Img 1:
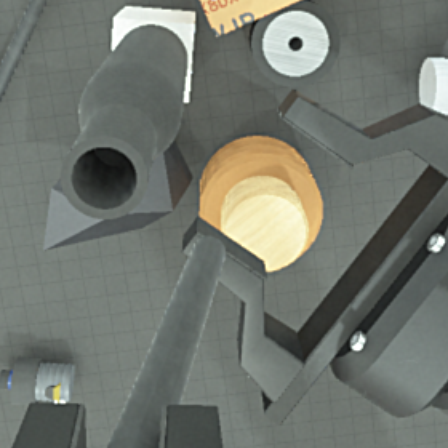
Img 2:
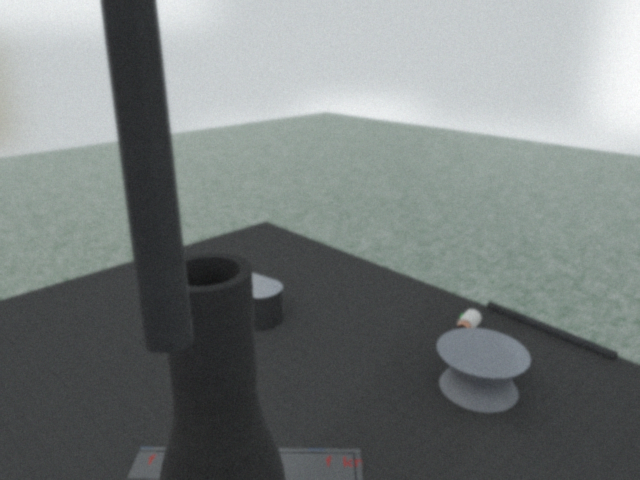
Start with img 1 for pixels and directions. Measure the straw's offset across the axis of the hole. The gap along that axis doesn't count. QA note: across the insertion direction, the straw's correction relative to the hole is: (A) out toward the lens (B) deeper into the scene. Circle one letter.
A
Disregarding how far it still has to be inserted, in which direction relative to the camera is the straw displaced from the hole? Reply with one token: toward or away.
away
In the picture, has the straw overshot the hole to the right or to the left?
It has overshot to the right.
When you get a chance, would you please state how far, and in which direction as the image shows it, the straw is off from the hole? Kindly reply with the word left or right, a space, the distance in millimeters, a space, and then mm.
right 26.5 mm
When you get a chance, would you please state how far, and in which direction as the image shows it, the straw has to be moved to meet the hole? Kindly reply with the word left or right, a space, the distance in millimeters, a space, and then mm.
left 26.5 mm
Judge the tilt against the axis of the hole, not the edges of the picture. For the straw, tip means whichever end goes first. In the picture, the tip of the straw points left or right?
right
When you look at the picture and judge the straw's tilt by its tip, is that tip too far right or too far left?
The tip is too far right.
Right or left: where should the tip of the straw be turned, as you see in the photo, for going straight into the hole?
left
